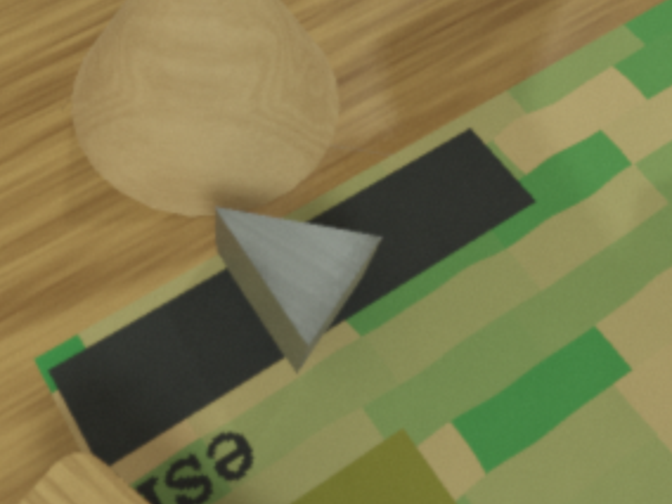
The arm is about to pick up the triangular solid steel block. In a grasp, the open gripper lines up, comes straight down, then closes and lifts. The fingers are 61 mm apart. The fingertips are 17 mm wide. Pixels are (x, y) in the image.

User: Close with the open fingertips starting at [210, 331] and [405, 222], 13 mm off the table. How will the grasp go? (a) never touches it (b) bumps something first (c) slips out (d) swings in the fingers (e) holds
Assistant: e
